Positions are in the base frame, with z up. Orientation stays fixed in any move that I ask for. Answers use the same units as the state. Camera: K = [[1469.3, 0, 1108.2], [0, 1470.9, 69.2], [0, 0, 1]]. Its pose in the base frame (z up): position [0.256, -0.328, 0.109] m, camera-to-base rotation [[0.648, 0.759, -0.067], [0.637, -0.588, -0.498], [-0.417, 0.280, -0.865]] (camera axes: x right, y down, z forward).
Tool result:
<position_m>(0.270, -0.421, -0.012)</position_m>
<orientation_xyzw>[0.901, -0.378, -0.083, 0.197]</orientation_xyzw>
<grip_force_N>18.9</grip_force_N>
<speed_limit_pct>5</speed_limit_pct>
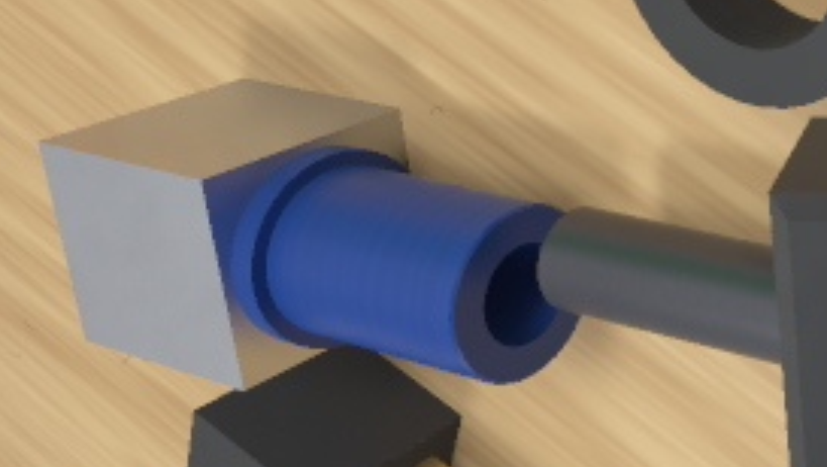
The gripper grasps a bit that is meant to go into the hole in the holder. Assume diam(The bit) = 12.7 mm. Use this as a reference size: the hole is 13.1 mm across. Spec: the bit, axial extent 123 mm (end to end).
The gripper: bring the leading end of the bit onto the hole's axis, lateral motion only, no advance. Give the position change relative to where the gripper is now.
(0.005, -0.005, 0.001)
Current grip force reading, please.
18.9 N
